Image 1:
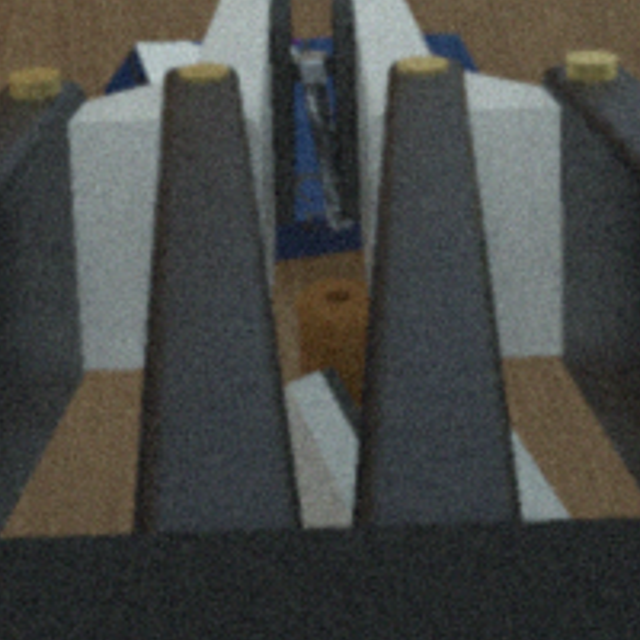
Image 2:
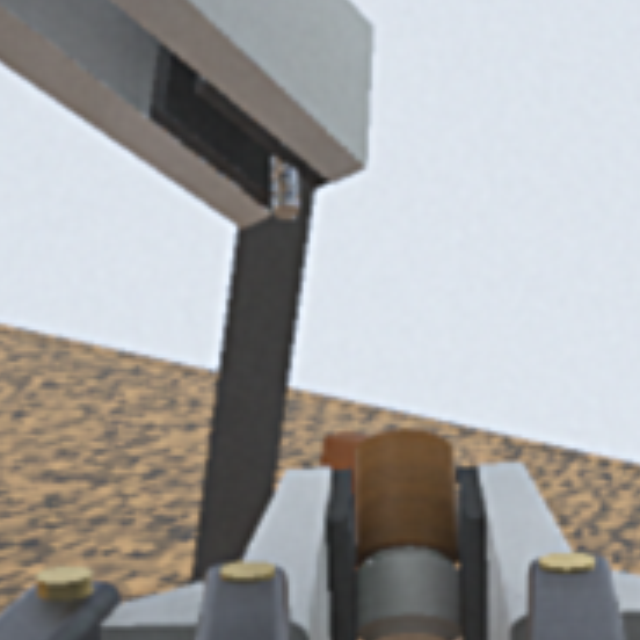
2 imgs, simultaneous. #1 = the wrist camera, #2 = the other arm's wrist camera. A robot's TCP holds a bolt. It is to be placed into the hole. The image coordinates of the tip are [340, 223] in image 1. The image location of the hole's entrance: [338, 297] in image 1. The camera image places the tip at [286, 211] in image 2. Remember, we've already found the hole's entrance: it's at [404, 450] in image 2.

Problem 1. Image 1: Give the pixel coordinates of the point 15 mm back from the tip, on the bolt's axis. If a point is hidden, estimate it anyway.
[318, 105]
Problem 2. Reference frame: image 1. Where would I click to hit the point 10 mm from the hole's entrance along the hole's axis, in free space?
[336, 230]
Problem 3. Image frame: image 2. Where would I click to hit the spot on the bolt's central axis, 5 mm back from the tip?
[284, 180]
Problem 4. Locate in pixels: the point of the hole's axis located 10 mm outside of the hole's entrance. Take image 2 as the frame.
[401, 374]
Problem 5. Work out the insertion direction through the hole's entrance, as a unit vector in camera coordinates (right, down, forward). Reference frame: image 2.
[0.02, 0.87, -0.50]
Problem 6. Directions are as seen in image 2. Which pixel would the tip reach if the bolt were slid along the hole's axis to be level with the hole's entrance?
[284, 380]
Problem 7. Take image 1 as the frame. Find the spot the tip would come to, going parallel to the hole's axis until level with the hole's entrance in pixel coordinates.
[345, 385]
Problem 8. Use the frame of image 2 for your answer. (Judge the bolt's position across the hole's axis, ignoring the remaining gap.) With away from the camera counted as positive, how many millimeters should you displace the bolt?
17 mm
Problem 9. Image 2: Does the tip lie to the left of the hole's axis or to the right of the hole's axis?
Left
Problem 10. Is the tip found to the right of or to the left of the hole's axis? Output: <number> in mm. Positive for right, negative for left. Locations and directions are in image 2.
-13
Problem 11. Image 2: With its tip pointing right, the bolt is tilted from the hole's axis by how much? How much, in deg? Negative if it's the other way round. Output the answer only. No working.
3
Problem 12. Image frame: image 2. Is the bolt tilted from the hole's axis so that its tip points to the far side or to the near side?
Near side
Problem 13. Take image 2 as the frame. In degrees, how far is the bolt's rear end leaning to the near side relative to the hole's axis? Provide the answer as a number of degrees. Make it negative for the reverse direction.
-10
